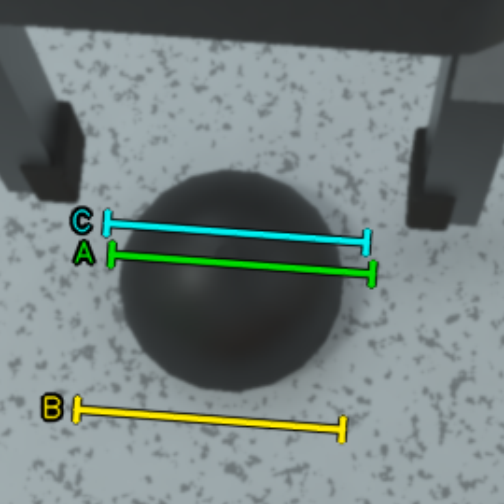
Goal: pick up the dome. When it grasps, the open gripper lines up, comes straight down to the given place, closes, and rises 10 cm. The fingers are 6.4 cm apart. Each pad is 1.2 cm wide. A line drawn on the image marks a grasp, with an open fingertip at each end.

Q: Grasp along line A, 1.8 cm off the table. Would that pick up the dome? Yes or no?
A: No
